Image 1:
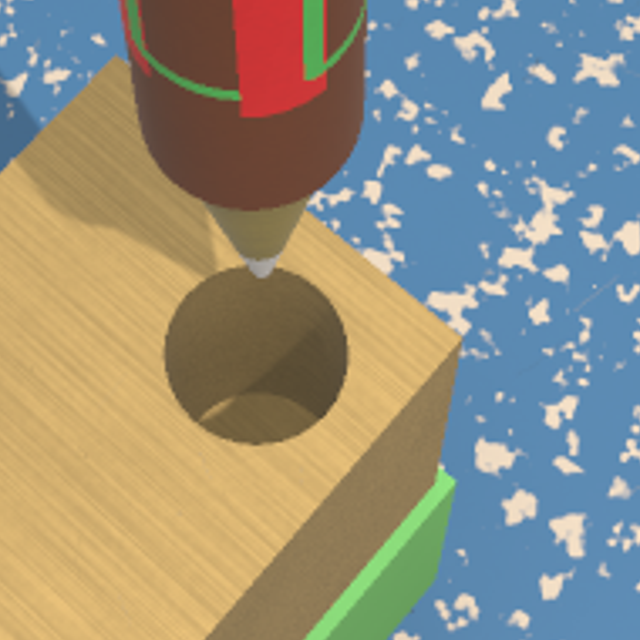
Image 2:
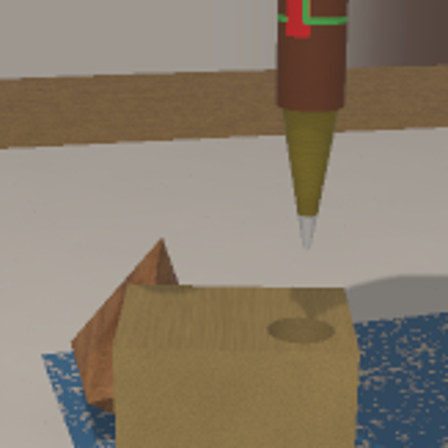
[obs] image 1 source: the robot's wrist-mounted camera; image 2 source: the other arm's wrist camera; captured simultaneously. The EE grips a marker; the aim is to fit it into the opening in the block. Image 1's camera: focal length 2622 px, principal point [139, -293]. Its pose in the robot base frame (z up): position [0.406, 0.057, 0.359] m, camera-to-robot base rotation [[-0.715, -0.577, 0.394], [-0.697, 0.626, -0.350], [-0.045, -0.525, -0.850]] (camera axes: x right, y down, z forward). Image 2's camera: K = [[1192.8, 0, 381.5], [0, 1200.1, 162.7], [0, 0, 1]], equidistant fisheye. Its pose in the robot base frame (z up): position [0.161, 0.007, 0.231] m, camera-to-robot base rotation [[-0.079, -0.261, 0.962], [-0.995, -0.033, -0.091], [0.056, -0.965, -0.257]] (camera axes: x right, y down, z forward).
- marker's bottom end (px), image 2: [306, 248]
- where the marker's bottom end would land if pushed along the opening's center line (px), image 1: [262, 349]
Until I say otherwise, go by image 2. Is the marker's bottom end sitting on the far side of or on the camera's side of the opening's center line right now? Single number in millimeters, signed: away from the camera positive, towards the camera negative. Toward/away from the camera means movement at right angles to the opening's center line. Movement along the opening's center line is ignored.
0
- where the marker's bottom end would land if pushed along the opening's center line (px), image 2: [303, 330]
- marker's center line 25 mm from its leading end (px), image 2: [308, 158]
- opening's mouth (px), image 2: [301, 330]
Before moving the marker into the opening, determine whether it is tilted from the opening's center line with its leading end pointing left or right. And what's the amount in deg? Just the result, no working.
1° right
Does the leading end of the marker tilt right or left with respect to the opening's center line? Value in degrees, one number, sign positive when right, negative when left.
1
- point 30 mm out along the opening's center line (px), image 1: [253, 249]
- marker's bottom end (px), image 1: [261, 268]
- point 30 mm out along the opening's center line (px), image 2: [304, 226]
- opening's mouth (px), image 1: [256, 353]
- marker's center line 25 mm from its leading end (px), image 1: [255, 168]
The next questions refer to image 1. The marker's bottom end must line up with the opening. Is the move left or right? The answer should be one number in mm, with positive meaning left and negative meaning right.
1
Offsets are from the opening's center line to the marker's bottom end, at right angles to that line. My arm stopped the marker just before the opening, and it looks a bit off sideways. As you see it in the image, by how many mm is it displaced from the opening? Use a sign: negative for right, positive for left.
-1 mm
